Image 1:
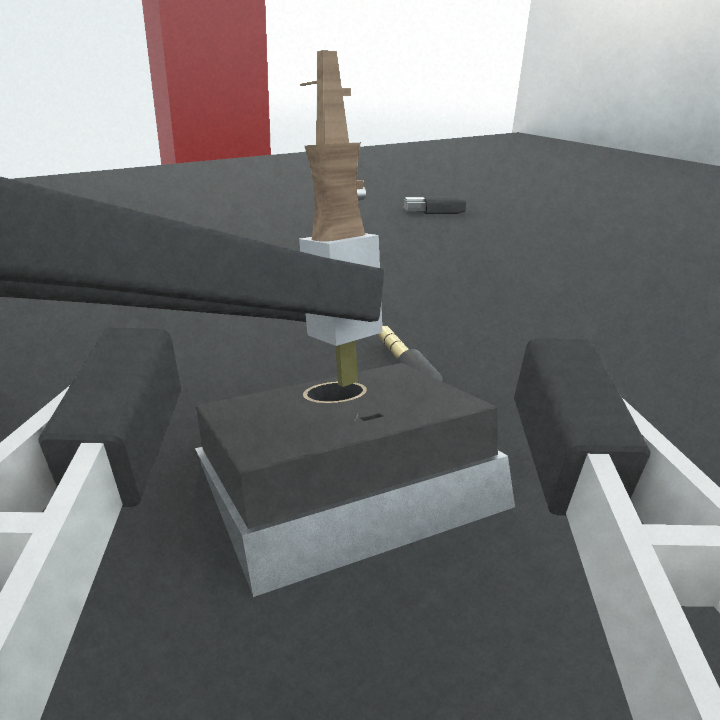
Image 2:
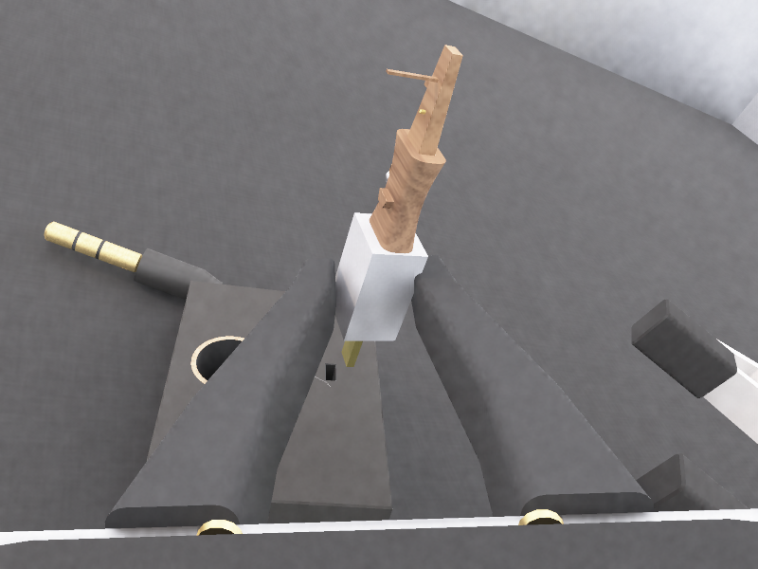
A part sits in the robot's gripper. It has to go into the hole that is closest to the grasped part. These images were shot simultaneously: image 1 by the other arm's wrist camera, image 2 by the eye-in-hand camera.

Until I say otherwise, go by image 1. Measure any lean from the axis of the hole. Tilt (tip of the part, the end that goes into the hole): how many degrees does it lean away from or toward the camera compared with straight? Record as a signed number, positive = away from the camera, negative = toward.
4°
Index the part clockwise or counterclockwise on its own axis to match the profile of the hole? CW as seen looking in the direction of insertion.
clockwise
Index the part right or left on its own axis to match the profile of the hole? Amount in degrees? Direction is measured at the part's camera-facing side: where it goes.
left, 13°
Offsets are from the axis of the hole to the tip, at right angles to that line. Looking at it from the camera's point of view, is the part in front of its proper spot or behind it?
front
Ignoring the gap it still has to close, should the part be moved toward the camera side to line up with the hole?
No
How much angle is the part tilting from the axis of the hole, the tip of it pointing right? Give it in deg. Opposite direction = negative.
-1
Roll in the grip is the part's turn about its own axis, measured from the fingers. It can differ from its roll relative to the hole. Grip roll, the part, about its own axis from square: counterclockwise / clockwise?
counterclockwise
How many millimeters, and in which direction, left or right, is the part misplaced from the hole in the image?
6 mm, left
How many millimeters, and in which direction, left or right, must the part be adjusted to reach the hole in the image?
6 mm, right
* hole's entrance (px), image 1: (371, 417)
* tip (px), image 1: (348, 383)
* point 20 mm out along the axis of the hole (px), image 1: (367, 351)
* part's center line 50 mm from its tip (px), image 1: (336, 198)
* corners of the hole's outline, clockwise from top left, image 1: (360, 417), (379, 413), (383, 416), (364, 420)
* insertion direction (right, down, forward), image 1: [0.07, 0.96, 0.28]
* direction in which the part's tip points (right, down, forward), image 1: [0.05, 0.94, 0.34]
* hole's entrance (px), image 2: (330, 372)
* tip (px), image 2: (347, 359)
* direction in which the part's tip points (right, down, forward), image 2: [-0.27, 0.76, 0.59]
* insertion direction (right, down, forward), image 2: [-0.20, 0.78, 0.59]
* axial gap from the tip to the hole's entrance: 13 mm
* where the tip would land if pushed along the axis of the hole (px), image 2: (339, 392)
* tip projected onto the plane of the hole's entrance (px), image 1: (351, 425)
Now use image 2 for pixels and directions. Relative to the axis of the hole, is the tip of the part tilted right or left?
left
